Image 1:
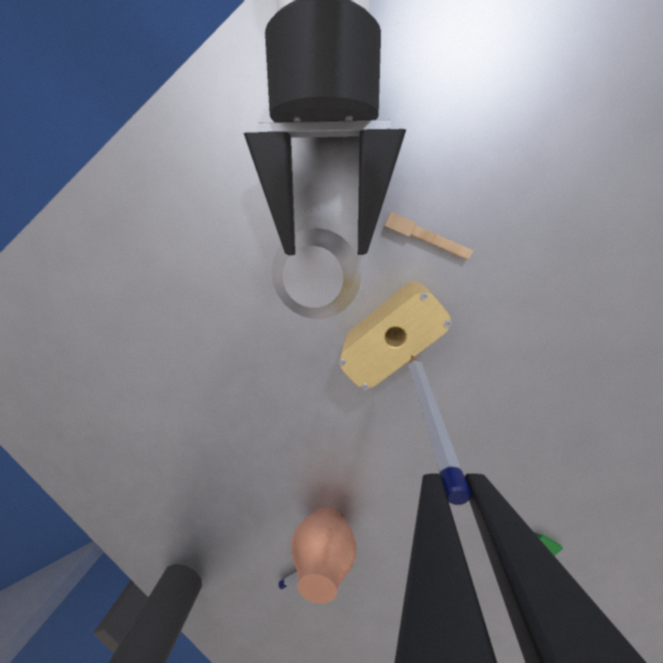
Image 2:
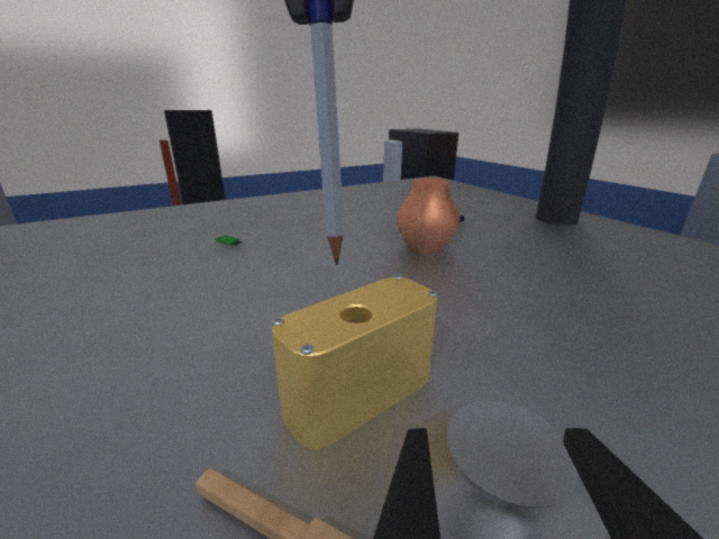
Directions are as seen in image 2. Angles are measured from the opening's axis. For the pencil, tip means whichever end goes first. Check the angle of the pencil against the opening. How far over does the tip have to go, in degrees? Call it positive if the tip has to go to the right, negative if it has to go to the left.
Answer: -2°
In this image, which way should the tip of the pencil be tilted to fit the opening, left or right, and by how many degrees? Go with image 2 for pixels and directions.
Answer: Left, 2 degrees
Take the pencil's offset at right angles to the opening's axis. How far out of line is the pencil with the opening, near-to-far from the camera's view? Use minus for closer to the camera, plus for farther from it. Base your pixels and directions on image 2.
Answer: +6.5 mm
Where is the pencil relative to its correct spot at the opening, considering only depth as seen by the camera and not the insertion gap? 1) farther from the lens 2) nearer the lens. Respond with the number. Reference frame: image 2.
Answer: 1
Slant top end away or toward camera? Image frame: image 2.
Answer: toward
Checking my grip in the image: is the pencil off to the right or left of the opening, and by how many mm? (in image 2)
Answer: Left, 9.6 mm
